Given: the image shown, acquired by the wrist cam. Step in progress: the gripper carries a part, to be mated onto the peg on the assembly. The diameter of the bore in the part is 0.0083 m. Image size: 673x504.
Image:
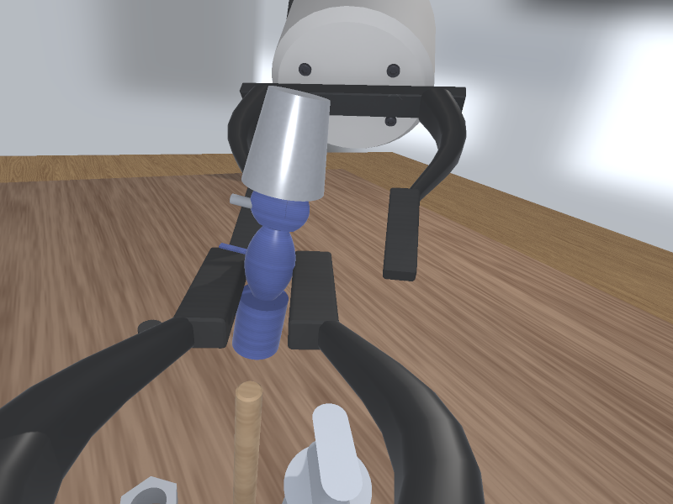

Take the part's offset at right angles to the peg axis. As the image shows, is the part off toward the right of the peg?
Yes

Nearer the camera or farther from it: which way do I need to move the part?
Nearer the camera.

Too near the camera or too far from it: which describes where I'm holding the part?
Too far from it.

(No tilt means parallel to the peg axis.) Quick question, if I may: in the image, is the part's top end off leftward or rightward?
It is off 5° rightward.

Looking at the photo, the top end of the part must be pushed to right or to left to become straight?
left

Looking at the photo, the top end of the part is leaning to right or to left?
right
